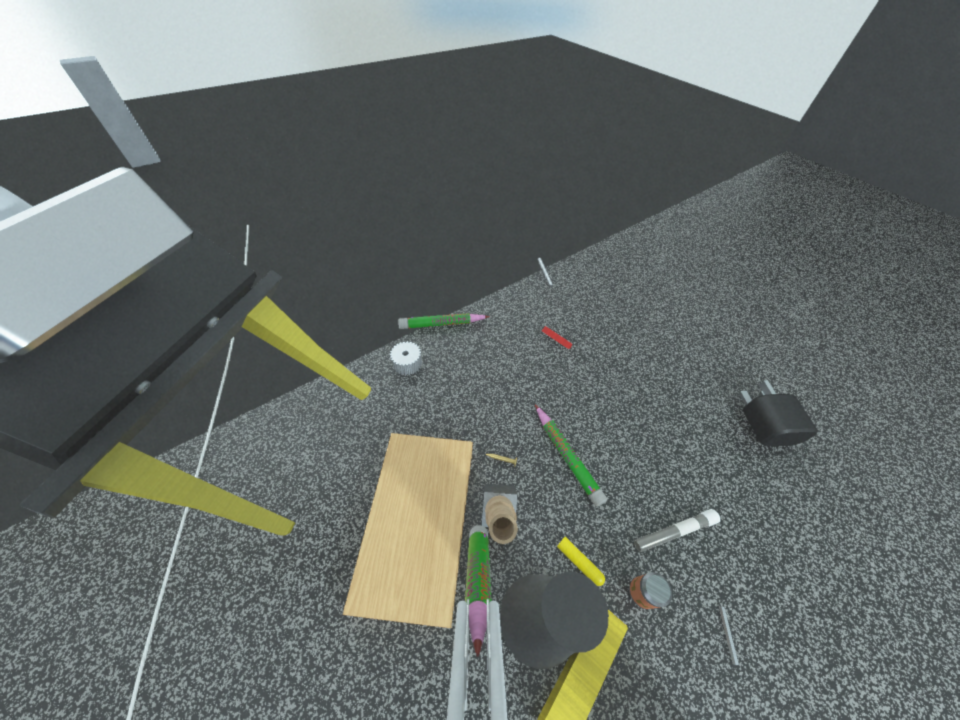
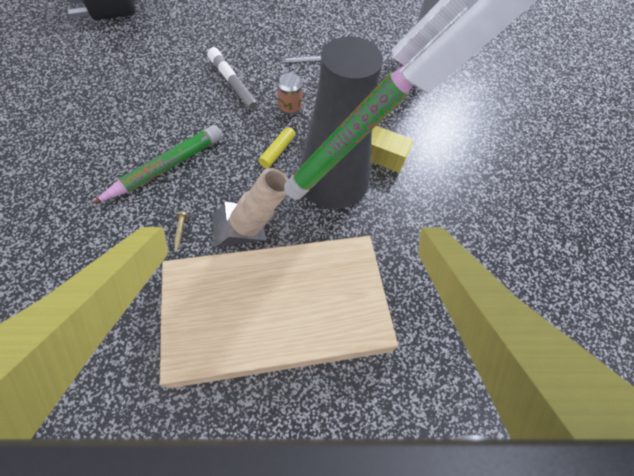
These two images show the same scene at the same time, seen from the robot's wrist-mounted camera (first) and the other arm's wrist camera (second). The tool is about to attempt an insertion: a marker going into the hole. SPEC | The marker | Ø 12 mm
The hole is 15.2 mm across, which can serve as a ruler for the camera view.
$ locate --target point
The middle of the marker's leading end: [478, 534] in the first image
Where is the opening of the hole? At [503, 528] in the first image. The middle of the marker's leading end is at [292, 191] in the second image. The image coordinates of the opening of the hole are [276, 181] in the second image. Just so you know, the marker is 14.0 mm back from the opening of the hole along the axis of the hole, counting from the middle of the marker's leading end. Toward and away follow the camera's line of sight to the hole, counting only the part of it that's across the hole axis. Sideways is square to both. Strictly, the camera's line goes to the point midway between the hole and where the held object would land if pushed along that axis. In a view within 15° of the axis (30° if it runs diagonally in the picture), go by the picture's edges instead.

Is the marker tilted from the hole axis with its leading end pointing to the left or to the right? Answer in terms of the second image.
left

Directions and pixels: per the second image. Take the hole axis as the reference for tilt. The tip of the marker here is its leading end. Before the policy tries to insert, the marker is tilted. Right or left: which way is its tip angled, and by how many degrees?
Left, 4 degrees

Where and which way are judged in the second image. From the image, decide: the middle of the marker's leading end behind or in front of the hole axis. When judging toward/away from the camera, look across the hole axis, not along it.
in front

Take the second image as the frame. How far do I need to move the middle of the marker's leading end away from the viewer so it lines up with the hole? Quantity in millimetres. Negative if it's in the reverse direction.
+12.8

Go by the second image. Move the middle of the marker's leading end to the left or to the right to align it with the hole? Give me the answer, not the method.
left

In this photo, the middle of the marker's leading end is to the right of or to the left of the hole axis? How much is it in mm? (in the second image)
11.0 mm right

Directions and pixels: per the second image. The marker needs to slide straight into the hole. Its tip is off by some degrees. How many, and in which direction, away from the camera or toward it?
3 degrees, toward the camera.
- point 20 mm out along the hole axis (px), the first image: [505, 538]
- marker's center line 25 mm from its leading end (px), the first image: [478, 551]
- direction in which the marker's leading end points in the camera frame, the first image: [0.00, 0.06, 1.00]
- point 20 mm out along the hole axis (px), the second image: [291, 161]
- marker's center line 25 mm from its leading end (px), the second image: [318, 165]
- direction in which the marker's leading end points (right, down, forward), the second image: [-0.59, 0.46, 0.66]
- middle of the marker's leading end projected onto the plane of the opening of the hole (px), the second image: [281, 204]
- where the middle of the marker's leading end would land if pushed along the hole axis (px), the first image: [478, 527]

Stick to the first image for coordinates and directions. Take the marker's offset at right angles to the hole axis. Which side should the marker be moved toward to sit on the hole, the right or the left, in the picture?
right
